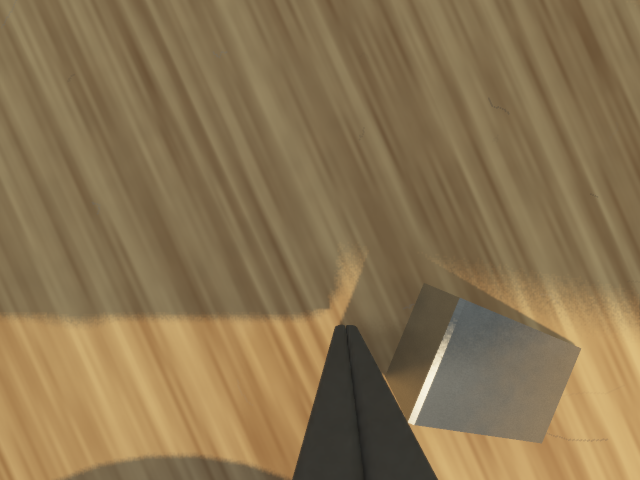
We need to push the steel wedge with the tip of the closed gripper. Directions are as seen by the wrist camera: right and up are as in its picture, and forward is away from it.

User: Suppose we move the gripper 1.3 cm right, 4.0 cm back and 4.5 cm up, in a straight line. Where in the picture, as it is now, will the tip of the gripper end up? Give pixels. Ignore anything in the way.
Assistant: (411, 181)

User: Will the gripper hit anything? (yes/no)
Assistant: no
